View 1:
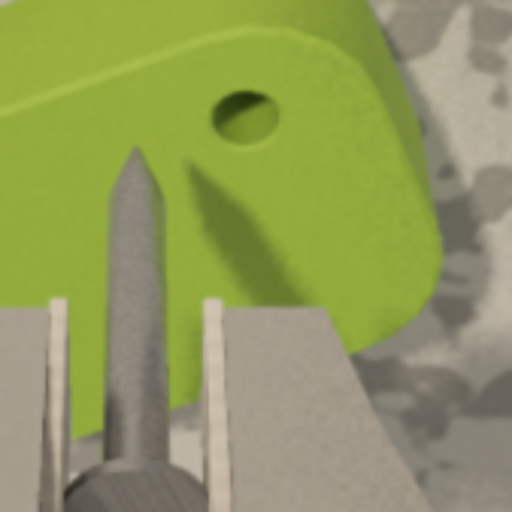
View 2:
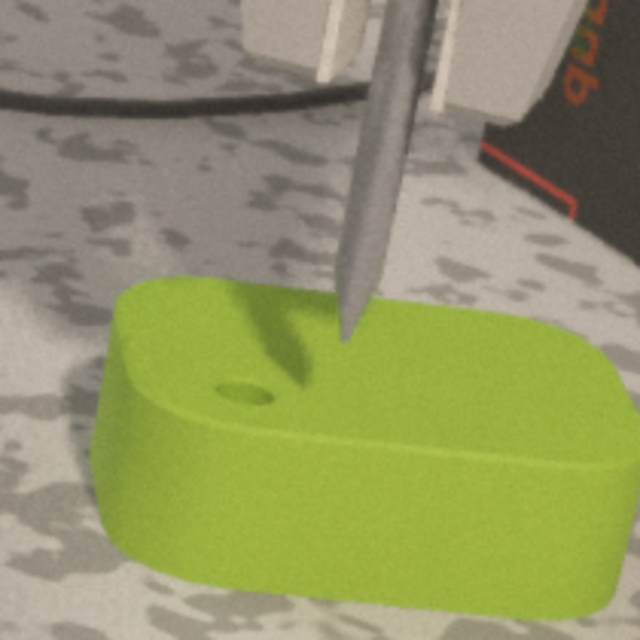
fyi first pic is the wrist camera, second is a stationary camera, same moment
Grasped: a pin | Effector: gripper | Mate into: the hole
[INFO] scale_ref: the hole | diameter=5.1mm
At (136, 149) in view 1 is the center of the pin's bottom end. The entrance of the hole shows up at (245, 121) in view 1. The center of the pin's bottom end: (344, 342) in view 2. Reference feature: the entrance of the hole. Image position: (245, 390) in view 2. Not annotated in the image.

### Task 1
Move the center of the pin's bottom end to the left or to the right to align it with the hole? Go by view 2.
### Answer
Left
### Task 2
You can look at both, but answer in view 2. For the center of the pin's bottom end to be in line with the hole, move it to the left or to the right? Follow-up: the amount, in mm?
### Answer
7.3 mm left
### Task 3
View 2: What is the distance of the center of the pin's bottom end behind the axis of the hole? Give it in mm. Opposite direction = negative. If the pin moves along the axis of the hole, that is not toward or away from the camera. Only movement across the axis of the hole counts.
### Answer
-5.0
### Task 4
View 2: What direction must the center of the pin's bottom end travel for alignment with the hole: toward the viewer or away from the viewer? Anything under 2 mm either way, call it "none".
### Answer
Away
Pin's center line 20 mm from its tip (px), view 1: (136, 339)
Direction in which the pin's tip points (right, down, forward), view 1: [0.00, -0.66, 0.75]
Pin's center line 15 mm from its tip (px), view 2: (378, 171)
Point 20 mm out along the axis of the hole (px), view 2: (286, 169)
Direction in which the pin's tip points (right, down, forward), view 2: [-0.16, 0.88, 0.45]
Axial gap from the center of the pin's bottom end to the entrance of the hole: 8.0 mm
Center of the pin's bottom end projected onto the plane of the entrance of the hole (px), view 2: (326, 429)
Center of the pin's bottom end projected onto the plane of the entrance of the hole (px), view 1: (136, 83)
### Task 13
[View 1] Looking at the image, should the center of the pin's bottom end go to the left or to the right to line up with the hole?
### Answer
Right
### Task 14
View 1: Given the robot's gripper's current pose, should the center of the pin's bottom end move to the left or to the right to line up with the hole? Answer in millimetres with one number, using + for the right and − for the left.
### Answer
8.1
